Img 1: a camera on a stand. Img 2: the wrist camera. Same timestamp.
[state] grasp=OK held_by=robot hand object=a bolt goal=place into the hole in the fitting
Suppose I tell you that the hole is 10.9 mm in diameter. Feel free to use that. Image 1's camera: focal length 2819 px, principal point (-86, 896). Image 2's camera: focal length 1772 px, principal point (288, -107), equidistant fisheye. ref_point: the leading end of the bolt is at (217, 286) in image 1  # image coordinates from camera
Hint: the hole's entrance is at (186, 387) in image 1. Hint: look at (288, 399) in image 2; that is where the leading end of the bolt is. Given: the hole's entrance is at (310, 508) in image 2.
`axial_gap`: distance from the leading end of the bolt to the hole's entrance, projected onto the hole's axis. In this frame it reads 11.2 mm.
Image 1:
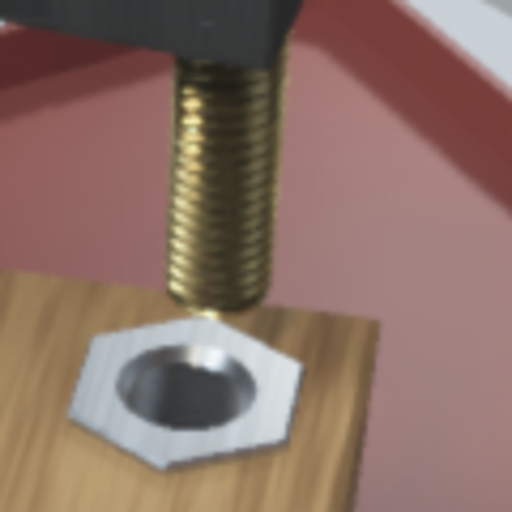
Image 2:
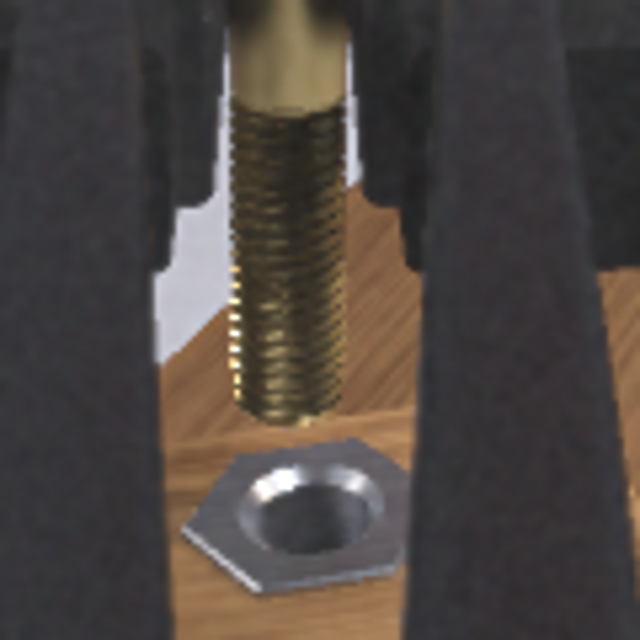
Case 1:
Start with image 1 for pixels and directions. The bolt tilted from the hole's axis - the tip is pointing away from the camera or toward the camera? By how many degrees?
5 degrees away
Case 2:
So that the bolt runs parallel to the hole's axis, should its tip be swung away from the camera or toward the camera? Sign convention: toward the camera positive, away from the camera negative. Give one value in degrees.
+5
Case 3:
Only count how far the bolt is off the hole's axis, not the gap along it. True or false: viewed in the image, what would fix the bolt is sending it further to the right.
False
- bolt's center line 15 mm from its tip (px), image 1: (225, 154)
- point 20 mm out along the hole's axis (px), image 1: (200, 206)
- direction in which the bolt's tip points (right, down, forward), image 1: [0.04, 0.61, 0.79]
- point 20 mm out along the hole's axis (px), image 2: (290, 328)
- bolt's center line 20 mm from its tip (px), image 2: (288, 204)
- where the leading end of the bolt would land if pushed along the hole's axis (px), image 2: (299, 496)
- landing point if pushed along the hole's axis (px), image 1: (209, 385)
